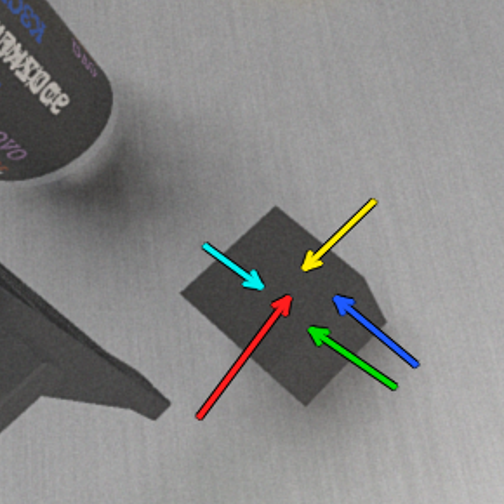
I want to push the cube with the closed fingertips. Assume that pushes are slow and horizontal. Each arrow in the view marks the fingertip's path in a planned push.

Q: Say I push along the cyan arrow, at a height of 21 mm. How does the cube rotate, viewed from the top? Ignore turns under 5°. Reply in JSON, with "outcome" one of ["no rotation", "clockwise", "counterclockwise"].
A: {"outcome": "no rotation"}
